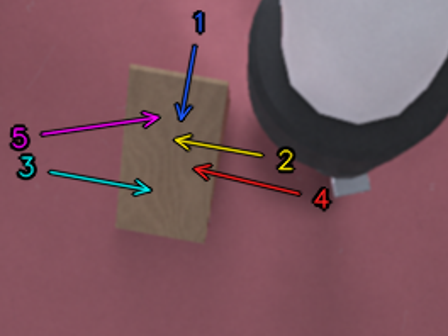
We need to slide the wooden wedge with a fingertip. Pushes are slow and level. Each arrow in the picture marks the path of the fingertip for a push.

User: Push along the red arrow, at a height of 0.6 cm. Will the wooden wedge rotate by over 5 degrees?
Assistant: Yes.
